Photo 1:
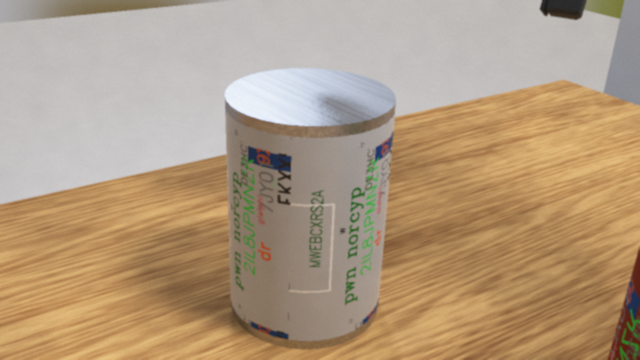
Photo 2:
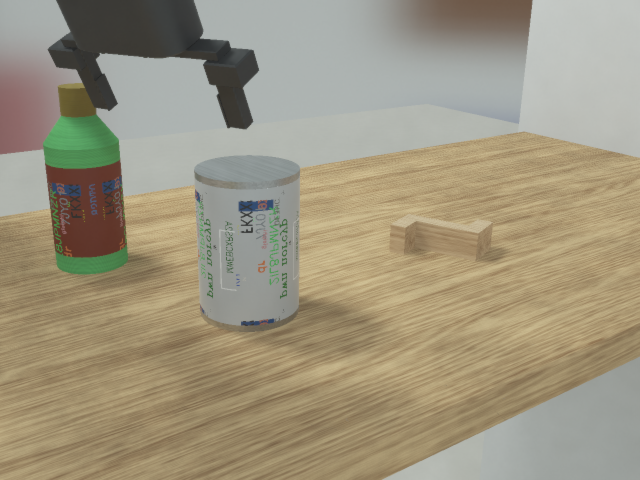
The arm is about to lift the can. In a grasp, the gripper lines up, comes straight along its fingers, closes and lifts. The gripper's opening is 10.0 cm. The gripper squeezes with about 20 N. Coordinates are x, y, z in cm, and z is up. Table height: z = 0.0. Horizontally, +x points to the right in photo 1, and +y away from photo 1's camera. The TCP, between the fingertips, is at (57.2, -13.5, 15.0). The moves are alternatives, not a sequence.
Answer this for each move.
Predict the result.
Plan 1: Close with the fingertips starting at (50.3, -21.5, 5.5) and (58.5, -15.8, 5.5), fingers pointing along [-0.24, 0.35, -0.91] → A finger catches its edge, and pushes it aside.
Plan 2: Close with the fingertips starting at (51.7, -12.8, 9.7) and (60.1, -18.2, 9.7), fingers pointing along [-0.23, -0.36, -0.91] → A finger hits the can on the way in.
